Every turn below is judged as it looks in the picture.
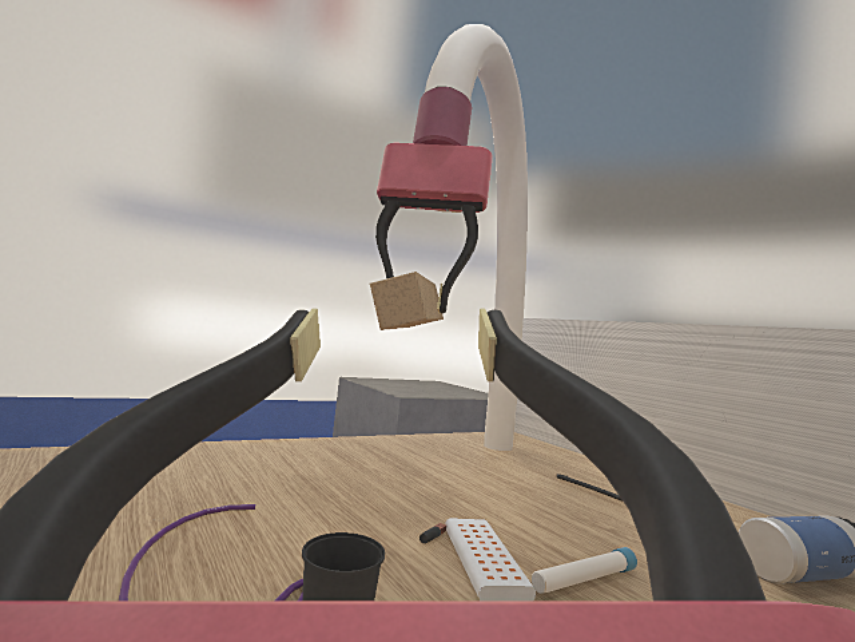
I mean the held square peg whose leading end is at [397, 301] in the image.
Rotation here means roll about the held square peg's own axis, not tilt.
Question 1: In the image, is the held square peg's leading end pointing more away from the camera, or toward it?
toward
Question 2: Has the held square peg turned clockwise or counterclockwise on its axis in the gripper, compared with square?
counterclockwise
